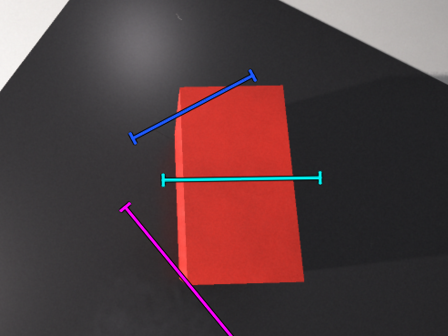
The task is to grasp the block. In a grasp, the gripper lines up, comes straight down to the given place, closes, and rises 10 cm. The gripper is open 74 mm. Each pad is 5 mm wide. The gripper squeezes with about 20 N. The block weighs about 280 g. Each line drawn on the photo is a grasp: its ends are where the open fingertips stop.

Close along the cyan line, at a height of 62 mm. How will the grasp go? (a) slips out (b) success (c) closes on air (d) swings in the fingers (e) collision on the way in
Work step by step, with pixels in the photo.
Open fingertips: (163, 180) and (320, 177)
Way in: clear.
The fingers overlap it by 9 mm from their tips.
Width at the pads: 48 mm
Once gripped, the pads press on it head-on.
Weight: about 280 g
Center of mass: (225, 192), 2 mm horizontally from the middle of where it's gripped
The pads can hold that.
Answer: b
